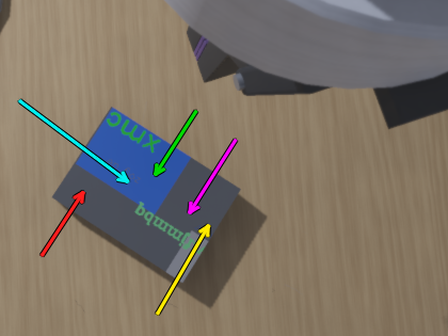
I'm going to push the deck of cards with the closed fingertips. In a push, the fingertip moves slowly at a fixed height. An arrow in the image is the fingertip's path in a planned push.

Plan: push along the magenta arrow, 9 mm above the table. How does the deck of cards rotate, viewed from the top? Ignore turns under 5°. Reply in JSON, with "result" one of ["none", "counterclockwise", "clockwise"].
{"result": "clockwise"}
